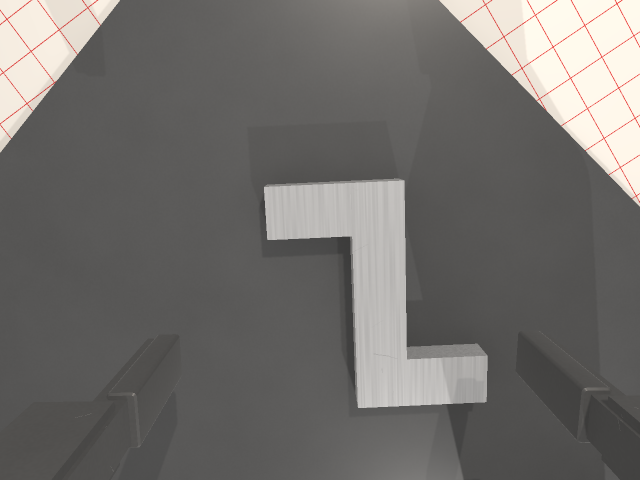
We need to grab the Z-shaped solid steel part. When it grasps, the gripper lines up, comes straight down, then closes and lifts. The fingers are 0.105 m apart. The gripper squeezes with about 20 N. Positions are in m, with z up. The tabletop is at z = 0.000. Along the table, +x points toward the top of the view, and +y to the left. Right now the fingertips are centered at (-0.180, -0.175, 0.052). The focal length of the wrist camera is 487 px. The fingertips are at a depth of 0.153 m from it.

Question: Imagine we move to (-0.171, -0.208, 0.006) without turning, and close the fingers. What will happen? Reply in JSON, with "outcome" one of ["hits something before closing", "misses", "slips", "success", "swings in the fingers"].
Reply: {"outcome": "success"}
